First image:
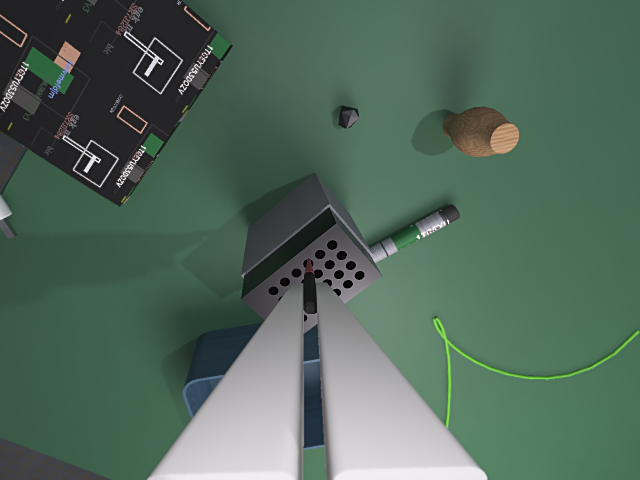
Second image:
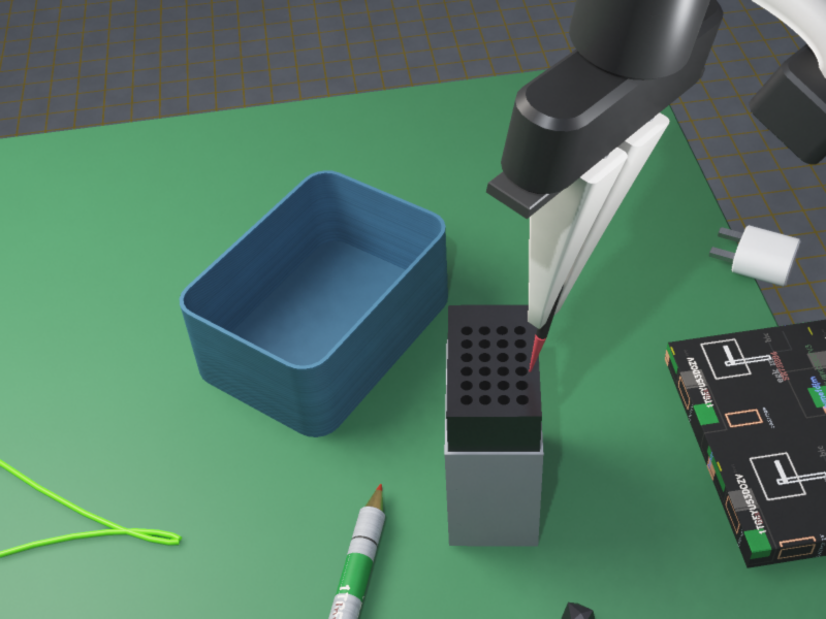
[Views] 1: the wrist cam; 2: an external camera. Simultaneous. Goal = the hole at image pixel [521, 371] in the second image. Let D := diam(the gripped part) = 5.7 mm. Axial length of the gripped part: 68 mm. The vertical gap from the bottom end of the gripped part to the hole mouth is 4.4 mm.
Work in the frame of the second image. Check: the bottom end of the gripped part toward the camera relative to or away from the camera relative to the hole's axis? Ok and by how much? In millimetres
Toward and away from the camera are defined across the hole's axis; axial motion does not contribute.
toward, 3.3 mm
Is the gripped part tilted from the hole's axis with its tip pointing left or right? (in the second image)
left
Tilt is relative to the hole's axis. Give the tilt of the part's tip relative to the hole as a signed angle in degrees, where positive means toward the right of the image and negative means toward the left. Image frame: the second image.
-9.6°
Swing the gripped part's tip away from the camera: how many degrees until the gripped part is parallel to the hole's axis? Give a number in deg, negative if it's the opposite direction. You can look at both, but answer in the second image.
-1.1
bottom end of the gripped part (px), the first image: [308, 258]
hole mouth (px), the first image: [308, 263]
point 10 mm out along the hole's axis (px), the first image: [309, 271]
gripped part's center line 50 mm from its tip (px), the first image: [309, 292]
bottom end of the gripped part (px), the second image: [530, 371]
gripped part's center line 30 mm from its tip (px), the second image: [541, 334]
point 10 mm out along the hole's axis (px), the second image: [521, 358]
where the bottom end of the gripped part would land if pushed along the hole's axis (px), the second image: [529, 376]
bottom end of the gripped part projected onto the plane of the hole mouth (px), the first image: [308, 255]
